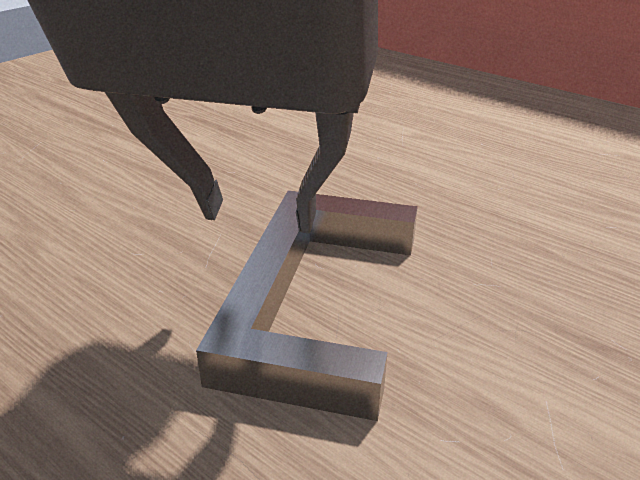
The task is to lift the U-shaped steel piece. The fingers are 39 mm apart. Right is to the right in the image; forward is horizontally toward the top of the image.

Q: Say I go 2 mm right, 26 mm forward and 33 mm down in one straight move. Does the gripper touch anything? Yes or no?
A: No
